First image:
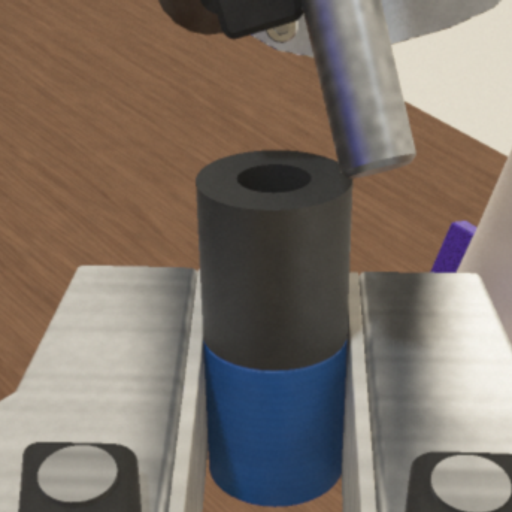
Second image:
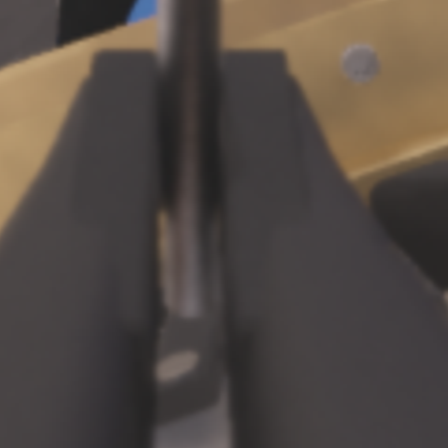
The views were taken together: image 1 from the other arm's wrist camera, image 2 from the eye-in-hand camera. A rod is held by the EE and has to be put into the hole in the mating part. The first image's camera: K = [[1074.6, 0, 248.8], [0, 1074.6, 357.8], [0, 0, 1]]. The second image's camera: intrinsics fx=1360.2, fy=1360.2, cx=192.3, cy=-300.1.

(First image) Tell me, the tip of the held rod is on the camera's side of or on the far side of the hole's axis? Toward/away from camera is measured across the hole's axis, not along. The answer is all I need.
camera's side
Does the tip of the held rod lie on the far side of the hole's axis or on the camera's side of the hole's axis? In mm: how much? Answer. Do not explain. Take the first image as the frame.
5 mm to the camera's side
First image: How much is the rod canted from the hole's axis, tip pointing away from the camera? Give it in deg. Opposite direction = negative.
-27
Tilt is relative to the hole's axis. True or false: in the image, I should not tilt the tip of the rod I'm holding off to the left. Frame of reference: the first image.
False
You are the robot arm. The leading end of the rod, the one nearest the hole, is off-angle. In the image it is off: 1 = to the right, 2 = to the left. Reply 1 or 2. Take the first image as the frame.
1
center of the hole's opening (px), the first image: [274, 178]
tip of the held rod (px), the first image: [379, 170]
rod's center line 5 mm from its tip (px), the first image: [361, 89]
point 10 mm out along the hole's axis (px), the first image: [273, 26]
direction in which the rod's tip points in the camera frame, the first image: [0.23, 0.97, 0.06]
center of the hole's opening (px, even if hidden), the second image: [281, 335]
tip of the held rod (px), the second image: [191, 295]
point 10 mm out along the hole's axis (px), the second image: [245, 223]
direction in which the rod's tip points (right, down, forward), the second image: [0.00, 0.84, 0.54]
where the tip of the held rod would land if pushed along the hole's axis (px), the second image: [200, 324]
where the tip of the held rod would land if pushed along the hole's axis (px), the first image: [377, 211]
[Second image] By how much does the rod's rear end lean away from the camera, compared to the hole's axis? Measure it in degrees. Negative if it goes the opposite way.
-29
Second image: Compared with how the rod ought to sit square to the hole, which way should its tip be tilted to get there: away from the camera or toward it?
Toward it
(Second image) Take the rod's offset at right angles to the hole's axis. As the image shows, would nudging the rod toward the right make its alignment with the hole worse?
No
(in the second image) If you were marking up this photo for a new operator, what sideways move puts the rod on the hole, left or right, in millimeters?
Right, 6 mm
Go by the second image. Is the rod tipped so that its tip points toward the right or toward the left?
Its tip points toward the left.
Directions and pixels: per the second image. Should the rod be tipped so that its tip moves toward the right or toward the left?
Its tip should move toward the right.
